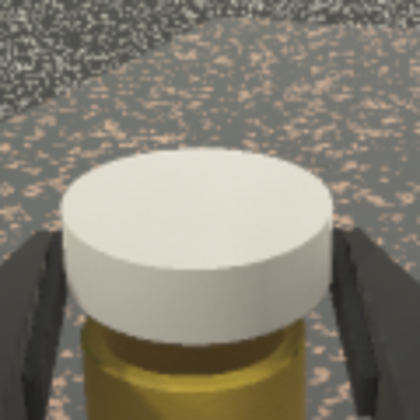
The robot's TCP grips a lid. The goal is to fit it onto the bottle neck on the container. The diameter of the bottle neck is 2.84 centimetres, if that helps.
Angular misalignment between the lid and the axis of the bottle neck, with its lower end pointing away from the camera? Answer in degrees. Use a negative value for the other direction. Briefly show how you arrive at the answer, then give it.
If it were straight, the lid would be seen about 61° from end-on
It's seen about 58° from end-on
Its tail end leans 61 - 58 = 3° toward the camera, so its lower end points away from the camera
So: 3
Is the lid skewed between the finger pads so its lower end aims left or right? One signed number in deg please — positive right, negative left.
0
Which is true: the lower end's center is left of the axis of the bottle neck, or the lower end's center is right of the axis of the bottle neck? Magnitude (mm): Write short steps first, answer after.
Lower end at (198,274), bottle neck at (193,328)
Gap along the axis ≈ 7.2 mm
Pushed straight on, it lands at (199,318)
Its miss has a component of 6.4 px right
Scale that way ≈ 7.92 px/mm
Offset = 6.4 / 7.92 = 0.8 mm
So: right, 0.8 mm
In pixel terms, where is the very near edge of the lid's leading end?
(201,346)
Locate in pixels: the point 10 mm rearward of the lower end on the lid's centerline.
(196,209)
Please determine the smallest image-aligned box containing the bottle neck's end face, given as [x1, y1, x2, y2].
[85, 279, 301, 385]
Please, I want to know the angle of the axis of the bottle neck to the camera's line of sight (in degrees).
58°
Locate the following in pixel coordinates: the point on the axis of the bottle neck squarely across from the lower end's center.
(192,283)
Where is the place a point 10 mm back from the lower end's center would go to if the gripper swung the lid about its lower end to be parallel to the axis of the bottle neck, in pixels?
(196,207)
